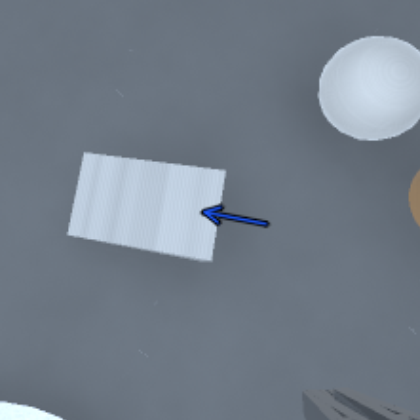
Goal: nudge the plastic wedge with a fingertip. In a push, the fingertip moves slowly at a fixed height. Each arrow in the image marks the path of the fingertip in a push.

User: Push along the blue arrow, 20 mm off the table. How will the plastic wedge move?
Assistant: It slides along with almost no turn.

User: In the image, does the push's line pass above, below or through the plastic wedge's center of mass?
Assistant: Through it

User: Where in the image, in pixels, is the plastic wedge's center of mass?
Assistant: (161, 208)

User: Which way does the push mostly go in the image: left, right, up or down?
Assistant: left
